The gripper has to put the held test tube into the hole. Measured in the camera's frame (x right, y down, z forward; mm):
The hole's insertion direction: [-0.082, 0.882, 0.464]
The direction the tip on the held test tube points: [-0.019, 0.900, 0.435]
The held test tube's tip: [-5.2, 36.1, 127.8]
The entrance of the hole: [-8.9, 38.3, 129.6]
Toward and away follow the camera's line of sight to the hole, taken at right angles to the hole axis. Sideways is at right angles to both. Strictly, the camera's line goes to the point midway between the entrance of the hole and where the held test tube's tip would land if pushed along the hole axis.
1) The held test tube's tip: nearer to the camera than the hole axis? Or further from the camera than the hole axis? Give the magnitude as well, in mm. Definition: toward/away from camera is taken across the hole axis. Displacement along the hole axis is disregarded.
0.6 mm nearer

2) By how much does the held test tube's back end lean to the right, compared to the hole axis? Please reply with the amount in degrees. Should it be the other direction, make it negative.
-4

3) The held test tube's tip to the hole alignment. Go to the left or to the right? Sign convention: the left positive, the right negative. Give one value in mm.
3.4

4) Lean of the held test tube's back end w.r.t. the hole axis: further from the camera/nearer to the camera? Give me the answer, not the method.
further
